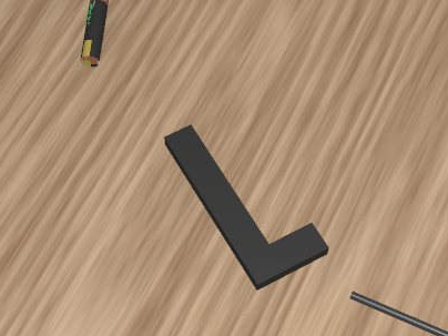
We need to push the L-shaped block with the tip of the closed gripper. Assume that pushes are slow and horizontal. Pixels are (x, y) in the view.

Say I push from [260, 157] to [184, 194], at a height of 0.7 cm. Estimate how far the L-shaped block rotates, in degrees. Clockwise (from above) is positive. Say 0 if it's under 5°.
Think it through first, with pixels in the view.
In the view, it goes mostly left.
The center of mass is at [237, 213].
The push's line passes above the center of mass.
Pushing left, above the center of mass, turns it counterclockwise.
Answer: -29
